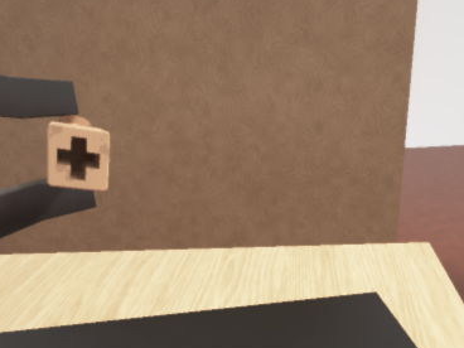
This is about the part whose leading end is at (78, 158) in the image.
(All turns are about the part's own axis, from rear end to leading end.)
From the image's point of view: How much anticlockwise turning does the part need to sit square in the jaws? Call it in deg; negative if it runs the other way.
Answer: +13
